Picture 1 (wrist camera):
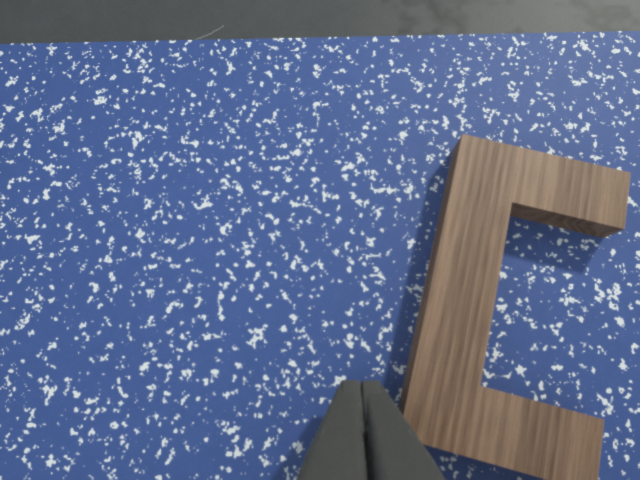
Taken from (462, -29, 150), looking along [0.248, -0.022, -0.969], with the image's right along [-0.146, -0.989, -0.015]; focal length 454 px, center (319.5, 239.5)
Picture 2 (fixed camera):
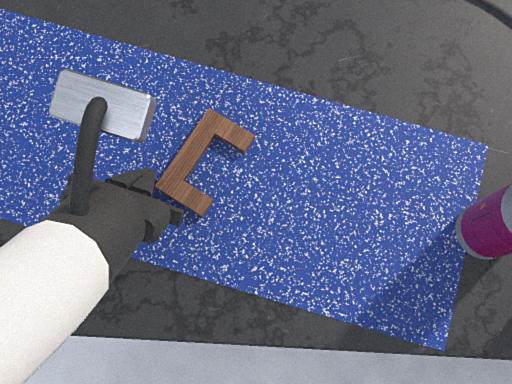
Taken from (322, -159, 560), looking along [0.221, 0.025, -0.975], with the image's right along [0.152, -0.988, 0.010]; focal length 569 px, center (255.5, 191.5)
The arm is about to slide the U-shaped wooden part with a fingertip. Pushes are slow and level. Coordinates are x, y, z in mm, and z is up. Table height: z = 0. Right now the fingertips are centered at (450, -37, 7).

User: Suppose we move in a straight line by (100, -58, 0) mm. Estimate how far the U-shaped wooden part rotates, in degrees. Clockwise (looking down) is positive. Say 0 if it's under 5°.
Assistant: 0
